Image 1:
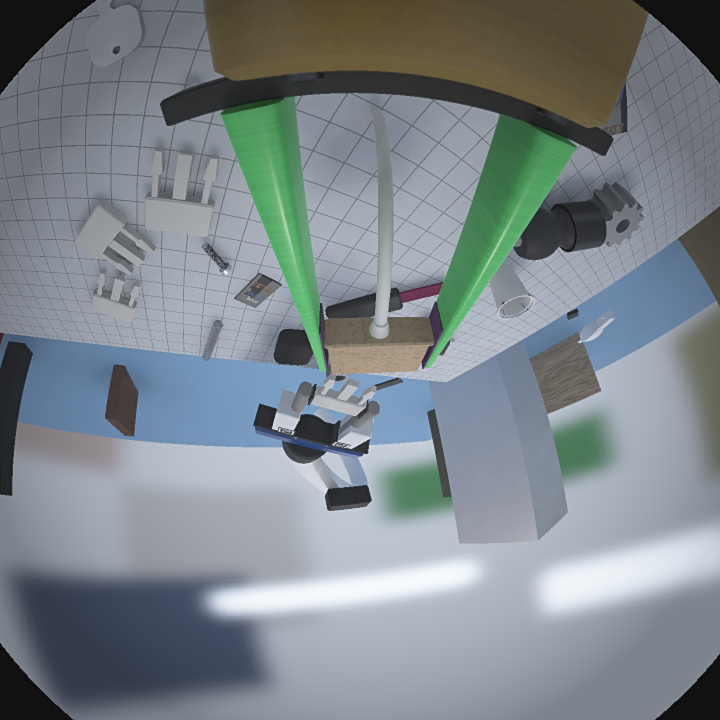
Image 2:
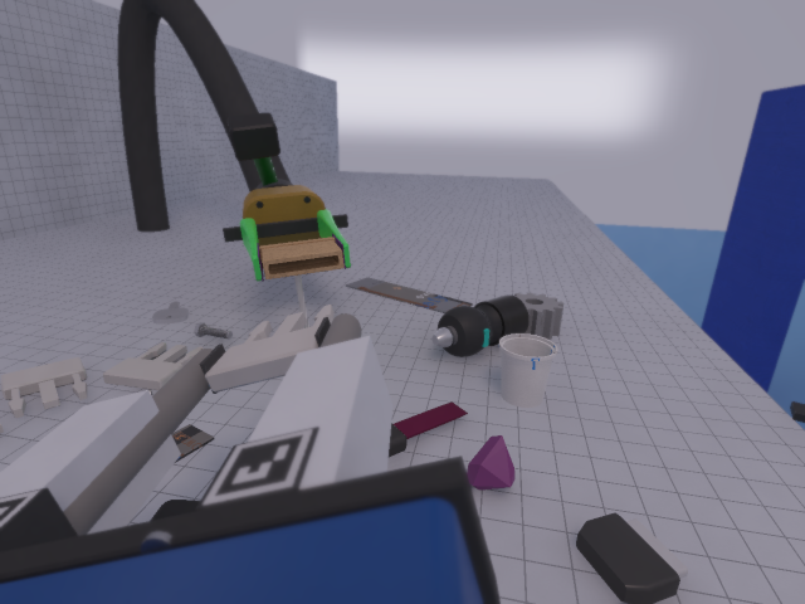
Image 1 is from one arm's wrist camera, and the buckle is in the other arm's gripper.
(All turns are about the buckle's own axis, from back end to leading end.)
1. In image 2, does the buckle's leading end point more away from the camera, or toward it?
away
